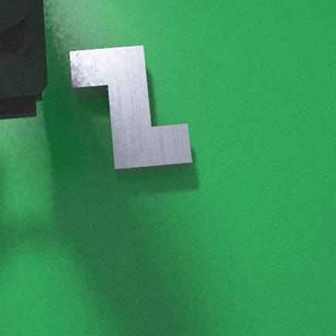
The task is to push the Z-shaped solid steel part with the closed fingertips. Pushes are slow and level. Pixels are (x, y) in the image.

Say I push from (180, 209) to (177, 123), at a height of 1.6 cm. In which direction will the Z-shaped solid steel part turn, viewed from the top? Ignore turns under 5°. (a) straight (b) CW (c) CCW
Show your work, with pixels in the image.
In the image, it goes mostly up.
The center of mass is at (129, 111).
The push's line passes right of the center of mass.
Pushing up, right of the center of mass, turns it counterclockwise.
Answer: c
